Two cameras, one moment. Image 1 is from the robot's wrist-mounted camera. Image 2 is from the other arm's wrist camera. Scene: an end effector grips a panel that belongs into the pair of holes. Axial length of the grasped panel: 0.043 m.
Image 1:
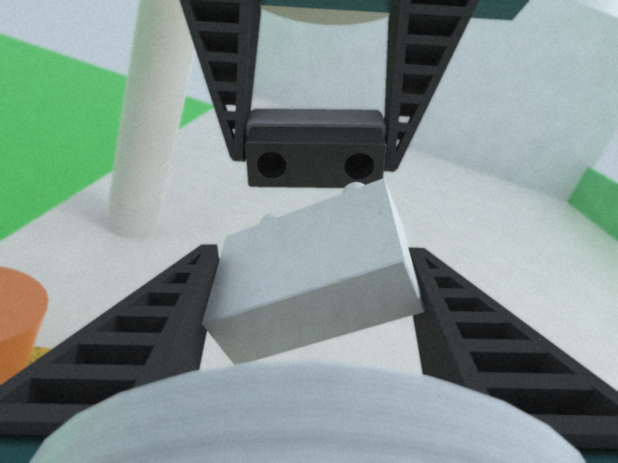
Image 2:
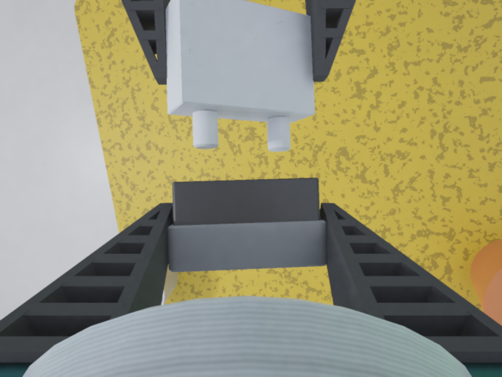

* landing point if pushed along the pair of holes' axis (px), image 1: (313, 190)
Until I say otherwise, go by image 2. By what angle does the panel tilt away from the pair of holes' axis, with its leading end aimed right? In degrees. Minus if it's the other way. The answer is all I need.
0
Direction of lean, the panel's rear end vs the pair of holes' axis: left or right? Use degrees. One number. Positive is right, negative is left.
0
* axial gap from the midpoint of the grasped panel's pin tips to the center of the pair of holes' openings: 10 mm
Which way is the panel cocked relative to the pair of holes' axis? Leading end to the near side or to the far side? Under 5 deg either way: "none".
none
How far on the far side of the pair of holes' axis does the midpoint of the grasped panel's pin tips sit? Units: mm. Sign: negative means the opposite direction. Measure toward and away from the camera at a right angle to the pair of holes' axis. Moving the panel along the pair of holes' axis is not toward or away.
8
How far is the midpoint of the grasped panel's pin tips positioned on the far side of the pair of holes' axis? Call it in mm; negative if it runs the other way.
8
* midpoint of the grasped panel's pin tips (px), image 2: (244, 149)
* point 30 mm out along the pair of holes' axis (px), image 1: (314, 223)
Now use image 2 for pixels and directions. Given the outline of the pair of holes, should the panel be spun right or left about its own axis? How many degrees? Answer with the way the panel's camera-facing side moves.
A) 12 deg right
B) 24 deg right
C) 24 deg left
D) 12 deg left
C
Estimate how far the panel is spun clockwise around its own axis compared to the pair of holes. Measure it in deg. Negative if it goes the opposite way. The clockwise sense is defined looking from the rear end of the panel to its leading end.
-24
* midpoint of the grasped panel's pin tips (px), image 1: (313, 208)
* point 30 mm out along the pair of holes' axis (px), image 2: (241, 78)
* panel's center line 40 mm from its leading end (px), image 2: (240, 22)
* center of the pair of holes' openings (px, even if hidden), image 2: (245, 181)
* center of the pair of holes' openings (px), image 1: (315, 166)
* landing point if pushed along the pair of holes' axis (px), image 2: (245, 182)
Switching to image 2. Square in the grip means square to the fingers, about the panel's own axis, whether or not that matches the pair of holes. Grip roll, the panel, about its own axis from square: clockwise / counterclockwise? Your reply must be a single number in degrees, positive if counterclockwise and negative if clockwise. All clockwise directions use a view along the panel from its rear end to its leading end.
24
